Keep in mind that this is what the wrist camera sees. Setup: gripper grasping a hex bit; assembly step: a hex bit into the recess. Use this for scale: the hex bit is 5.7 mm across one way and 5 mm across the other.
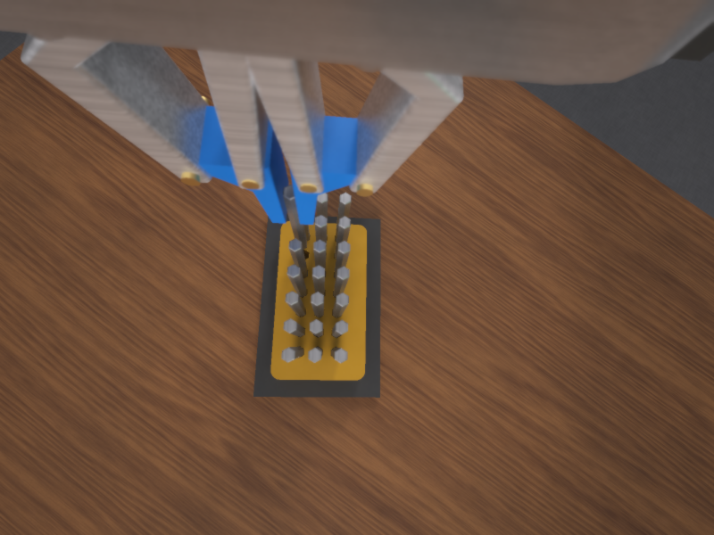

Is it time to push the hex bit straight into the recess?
Yes. It's lined up and straight, so slide it straight in.
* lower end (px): (302, 245)
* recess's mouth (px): (304, 254)
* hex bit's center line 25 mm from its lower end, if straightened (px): (298, 228)
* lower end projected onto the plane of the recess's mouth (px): (304, 254)
